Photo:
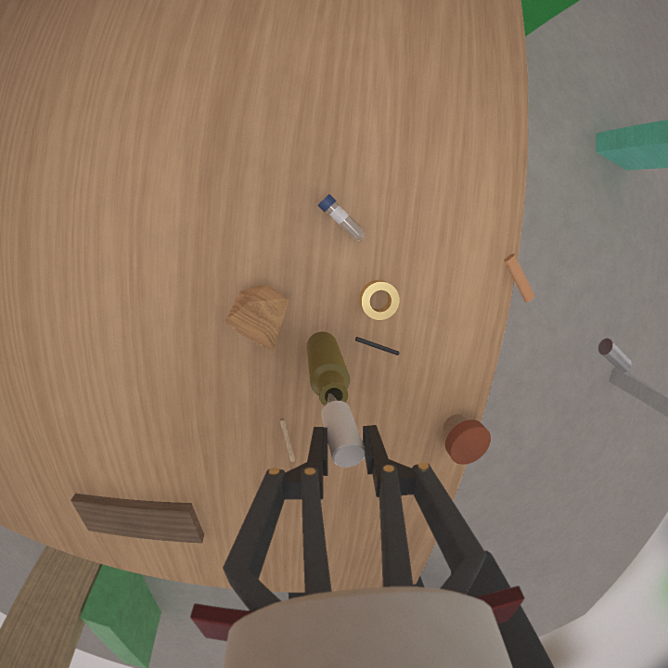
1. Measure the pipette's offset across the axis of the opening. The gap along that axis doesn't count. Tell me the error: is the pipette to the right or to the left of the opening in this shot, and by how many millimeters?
To the left, 2.1 millimeters
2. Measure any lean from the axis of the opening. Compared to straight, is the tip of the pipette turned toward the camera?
Yes
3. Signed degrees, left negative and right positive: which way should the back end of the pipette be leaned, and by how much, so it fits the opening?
-2.7°
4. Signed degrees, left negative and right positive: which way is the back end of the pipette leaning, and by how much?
+2.7°
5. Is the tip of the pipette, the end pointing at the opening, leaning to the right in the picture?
No
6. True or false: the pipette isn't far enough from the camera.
True
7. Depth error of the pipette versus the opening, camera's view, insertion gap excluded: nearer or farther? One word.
nearer
